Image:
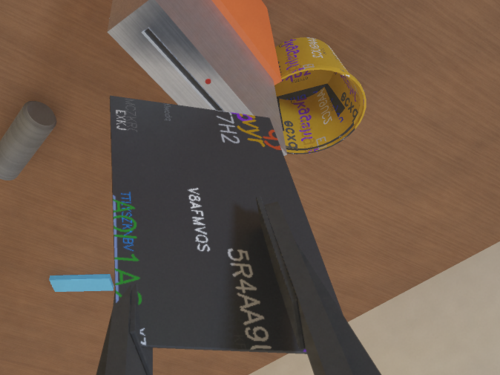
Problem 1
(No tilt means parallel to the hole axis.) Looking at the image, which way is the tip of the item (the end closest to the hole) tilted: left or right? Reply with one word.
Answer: left

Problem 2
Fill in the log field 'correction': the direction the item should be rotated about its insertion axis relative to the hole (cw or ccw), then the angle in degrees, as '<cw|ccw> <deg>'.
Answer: cw 38

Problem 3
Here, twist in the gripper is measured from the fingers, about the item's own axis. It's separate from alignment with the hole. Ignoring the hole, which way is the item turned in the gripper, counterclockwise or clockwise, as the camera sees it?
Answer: It's turned clockwise in the gripper.

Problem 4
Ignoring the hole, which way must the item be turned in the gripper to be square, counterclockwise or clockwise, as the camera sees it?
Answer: It must be turned counterclockwise in the gripper.

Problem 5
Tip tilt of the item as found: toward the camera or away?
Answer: As found, the tip is tilted 3° away from the camera.

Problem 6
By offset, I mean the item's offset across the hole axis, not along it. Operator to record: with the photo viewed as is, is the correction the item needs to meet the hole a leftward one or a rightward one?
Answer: Rightward

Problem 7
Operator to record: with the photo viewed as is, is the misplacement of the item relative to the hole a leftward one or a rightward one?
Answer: Leftward

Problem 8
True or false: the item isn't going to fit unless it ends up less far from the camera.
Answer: False

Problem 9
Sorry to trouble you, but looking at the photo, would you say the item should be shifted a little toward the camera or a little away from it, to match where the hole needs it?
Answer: away

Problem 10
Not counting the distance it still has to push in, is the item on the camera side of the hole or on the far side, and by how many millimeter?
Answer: On the camera side, 1.5 mm.
